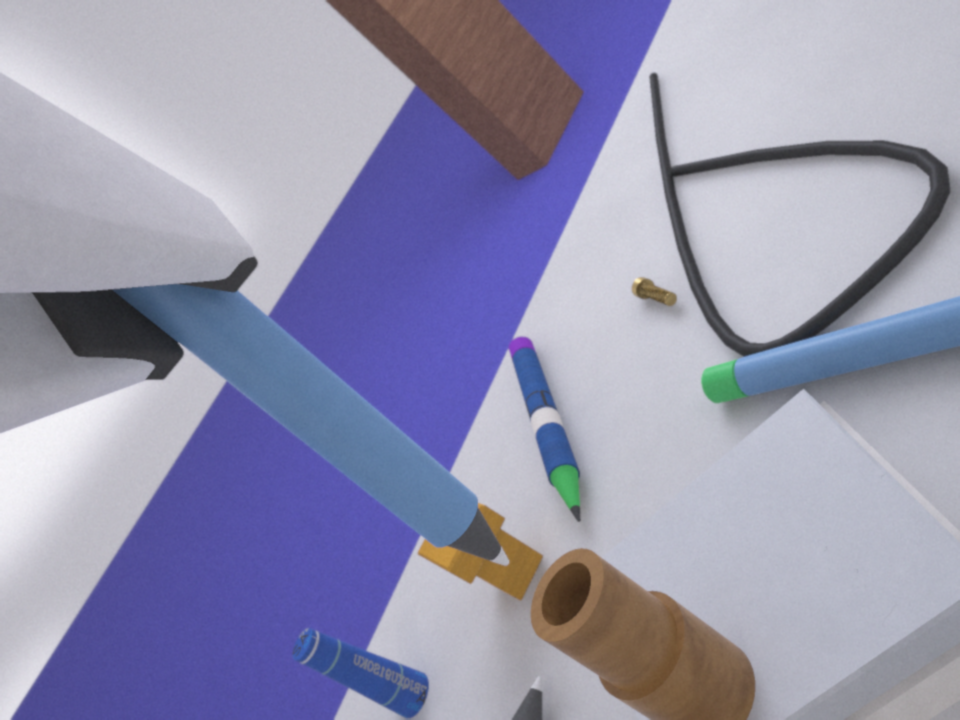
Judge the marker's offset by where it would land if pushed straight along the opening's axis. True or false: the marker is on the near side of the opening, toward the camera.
True
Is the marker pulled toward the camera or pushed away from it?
pulled
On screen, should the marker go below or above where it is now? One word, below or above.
above
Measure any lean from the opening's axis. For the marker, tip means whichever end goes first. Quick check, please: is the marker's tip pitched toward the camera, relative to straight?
No
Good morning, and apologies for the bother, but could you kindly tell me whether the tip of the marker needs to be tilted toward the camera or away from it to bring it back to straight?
Toward
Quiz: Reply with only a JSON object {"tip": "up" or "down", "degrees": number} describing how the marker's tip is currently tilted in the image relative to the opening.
{"tip": "down", "degrees": 4.5}
